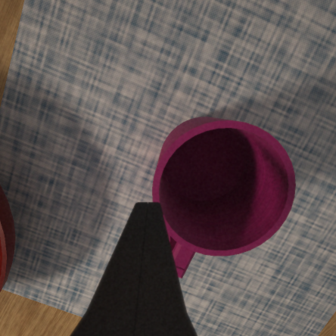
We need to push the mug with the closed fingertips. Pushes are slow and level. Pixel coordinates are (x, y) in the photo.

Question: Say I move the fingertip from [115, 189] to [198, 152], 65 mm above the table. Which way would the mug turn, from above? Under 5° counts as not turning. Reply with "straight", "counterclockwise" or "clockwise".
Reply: clockwise

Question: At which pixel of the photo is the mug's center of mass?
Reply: [205, 179]

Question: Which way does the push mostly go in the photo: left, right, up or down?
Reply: right
